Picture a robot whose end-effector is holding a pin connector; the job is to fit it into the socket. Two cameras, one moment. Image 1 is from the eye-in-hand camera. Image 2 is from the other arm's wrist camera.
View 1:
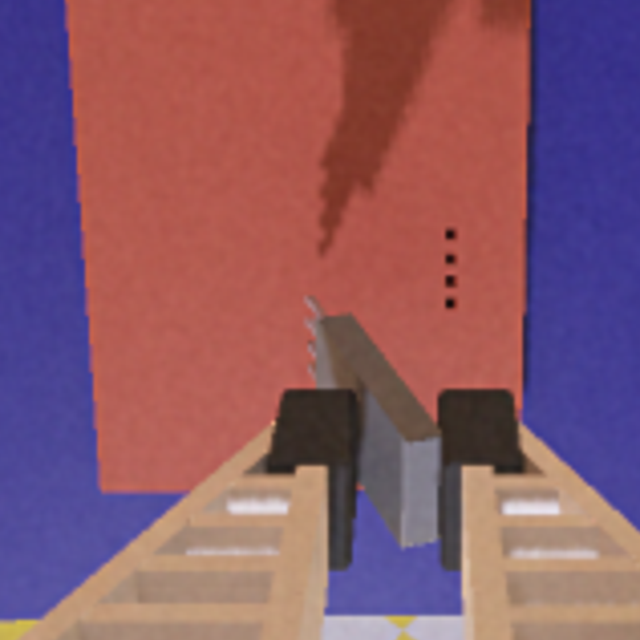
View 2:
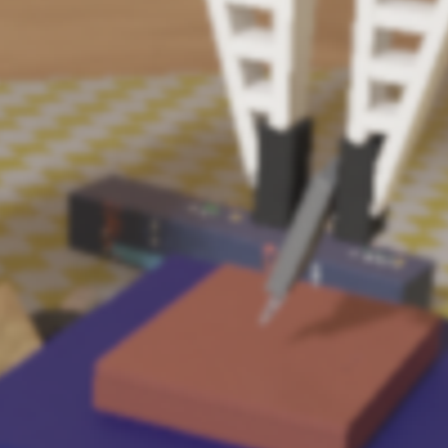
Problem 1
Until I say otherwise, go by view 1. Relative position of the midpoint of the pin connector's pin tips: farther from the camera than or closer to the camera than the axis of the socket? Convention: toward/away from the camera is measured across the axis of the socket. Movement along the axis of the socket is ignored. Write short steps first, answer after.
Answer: View 1: tip at [310, 332], socket at [451, 269]
View 2: tip at [271, 312], socket at [351, 363]
Let g be the gap along the axis, d the offset away from view 1's camera, and s the offset to the right in view 1
s ≈ -14.8 mm
In view 1 it looks 4.1 mm out along the axis: 0.3 g + 0.94 d + 0.14 s = 4.1
In view 2 it looks 7.1 mm out along the axis: 0.92 g - 0.38 d - 0.11 s = 7.1
Solving: g = 7.7 mm, d = 4.1 mm
=> farther

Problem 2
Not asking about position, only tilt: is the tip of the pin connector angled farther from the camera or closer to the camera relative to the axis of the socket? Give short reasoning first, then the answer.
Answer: Tip at [310, 332]
30 mm back along its center line: [416, 483]
If it were straight, that would be at [297, 449]
The difference has a component of 46.7 px farther from the camera
At about 10.66 px/mm, that's 46.7 / 10.66 = 4.4 mm
Its rear end leans asin(4.4 / 30) = 8° that way, so its tip points closer to the camera
=> closer

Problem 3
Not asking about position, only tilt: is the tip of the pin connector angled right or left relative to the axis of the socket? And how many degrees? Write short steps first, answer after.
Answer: Tip at [310, 332]
30 mm back along its center line: [416, 483]
If it were straight, that would be at [297, 449]
The difference has a component of 117.8 px right
At about 11.63 px/mm, that's 117.8 / 11.63 = 10.1 mm
Its rear end leans asin(10.1 / 30) = 20° that way, so its tip points left
=> 20° left

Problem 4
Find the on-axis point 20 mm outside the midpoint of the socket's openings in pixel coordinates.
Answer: [460, 332]

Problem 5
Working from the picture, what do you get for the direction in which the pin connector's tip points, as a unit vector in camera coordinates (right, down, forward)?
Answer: [-0.36, -0.44, 0.82]

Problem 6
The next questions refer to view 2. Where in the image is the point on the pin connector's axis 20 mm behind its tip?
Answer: [311, 224]

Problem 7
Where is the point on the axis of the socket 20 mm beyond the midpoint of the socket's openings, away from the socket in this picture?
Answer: [364, 257]

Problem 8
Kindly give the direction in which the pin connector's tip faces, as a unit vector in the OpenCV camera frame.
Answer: [-0.38, 0.62, 0.69]

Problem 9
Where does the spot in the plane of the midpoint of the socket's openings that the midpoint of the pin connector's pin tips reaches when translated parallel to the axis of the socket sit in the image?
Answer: [268, 352]

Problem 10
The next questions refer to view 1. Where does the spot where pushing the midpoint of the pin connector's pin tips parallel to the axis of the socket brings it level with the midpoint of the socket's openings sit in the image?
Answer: [312, 308]

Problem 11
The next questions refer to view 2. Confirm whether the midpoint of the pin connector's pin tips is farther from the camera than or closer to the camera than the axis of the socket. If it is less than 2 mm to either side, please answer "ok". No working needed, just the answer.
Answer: ok

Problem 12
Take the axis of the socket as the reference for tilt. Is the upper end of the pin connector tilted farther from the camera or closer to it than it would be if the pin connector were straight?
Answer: closer
